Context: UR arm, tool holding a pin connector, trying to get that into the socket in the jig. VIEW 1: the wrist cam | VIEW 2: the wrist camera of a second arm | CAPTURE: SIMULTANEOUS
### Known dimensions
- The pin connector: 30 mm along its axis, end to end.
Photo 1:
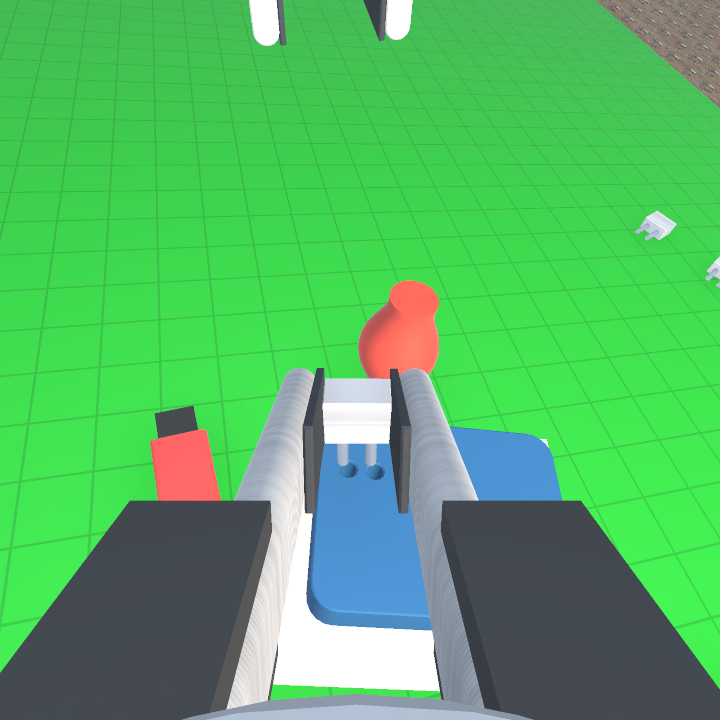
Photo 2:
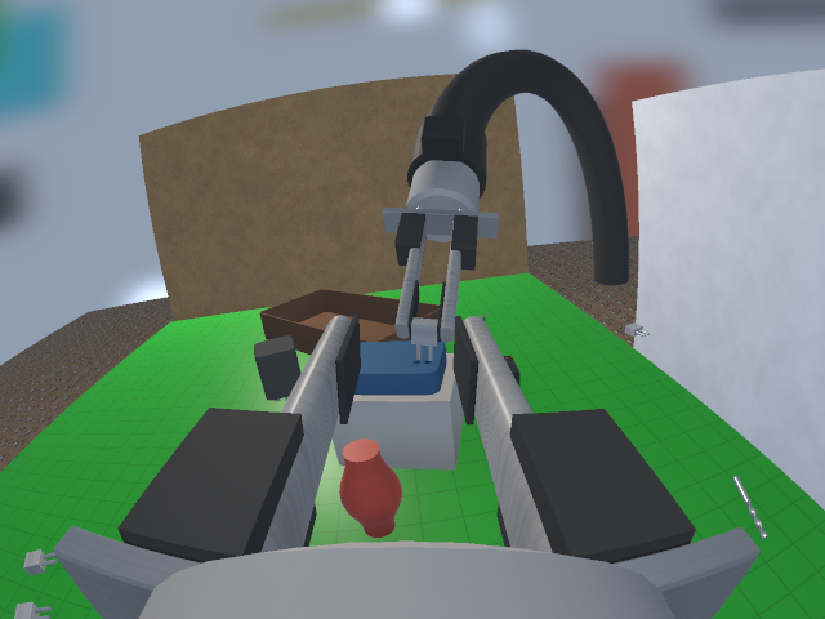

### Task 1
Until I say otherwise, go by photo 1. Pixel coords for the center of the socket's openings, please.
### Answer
(362, 469)
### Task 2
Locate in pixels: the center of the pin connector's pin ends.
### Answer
(356, 461)
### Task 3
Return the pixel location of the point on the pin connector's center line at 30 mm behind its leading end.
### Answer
(357, 390)
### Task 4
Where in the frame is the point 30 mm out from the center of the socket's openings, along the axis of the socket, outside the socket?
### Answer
(380, 417)
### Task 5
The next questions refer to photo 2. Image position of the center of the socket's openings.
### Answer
(422, 361)
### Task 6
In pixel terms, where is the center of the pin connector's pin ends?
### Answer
(424, 359)
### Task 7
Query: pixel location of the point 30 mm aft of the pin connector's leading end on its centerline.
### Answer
(425, 321)
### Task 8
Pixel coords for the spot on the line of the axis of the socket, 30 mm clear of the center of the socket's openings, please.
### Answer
(417, 321)
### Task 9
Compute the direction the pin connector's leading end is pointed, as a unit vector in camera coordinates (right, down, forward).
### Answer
[0.00, 0.88, 0.48]
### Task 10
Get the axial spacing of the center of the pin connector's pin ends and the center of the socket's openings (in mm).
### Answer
3 mm
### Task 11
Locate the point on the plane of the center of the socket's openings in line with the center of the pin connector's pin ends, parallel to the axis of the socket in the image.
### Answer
(424, 362)
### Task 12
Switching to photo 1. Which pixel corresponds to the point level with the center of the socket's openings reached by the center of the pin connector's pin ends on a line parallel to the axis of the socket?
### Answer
(355, 465)
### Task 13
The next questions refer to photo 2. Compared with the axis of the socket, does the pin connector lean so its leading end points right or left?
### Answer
Left
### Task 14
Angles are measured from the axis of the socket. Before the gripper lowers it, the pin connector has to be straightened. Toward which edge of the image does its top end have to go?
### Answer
Left
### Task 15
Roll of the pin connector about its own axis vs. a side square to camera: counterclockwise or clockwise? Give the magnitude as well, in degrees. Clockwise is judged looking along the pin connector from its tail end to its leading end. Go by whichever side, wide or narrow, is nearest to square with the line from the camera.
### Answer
Can't tell exactly from this view: probably between 32 deg clockwise and 5 deg counterclockwise. I'd look again from closer, or from another side.
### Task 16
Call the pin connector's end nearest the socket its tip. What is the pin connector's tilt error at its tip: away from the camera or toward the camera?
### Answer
The tip is off by 10° away from the camera.
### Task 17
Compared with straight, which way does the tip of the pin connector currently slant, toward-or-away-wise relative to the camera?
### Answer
Away from the camera
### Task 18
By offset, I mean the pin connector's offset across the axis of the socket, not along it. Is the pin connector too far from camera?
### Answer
No
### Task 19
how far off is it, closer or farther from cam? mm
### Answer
closer, 2 mm
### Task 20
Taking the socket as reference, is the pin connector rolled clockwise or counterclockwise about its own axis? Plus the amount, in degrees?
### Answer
Counterclockwise, 1 deg
